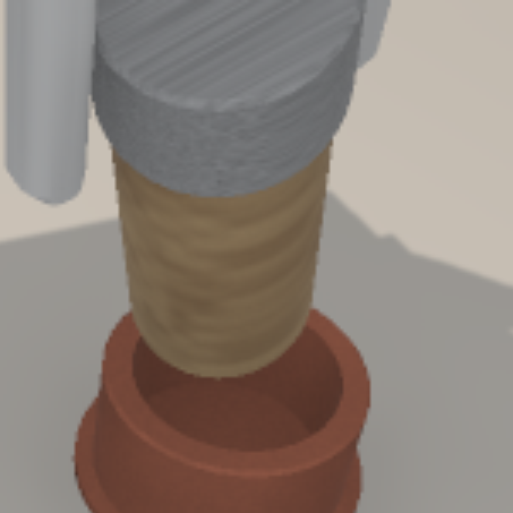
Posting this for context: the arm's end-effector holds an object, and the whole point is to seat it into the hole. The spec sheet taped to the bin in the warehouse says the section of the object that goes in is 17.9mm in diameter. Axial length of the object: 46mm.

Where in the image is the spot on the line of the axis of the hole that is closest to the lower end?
(255, 289)
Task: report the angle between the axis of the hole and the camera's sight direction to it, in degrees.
48°
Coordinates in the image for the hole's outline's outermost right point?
(342, 393)
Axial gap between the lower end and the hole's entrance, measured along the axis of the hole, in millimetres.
11 mm
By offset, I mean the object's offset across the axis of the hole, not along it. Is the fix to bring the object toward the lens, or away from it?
Away from the lens, 1 mm.
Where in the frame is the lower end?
(220, 290)
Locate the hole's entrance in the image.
(237, 372)
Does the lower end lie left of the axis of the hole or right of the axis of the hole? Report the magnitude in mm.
Left, 3 mm
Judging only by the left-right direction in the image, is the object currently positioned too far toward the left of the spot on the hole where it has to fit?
Yes
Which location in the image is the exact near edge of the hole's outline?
(223, 448)
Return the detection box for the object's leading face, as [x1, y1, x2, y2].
[130, 204, 312, 377]
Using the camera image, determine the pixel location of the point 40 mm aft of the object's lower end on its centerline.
(221, 22)
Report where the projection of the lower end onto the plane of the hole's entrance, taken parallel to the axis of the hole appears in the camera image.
(205, 373)
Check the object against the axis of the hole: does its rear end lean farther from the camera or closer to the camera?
Closer
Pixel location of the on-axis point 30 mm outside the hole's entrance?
(294, 108)
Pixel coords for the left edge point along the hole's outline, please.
(133, 351)
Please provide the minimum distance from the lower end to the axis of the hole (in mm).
4 mm
